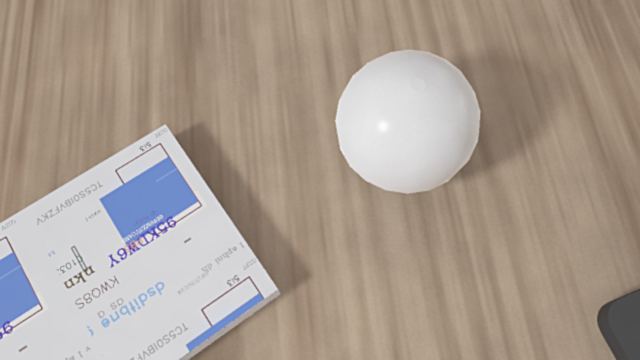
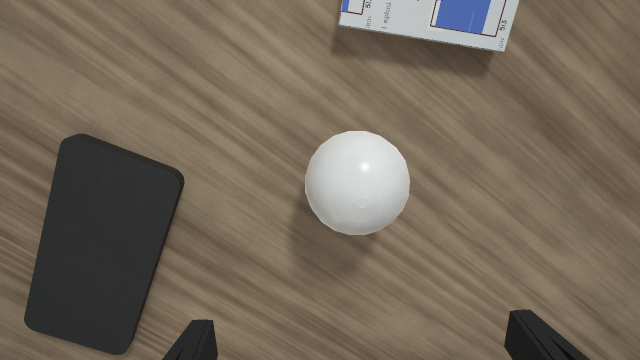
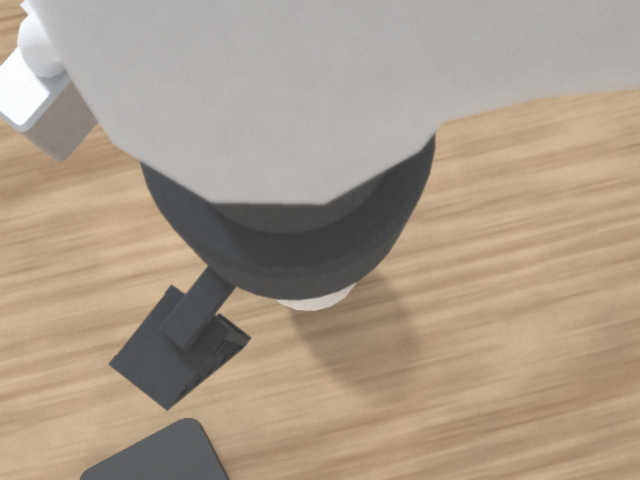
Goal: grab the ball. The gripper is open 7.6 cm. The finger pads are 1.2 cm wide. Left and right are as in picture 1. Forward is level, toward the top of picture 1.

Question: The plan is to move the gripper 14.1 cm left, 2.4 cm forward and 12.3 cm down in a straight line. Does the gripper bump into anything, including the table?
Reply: Yes
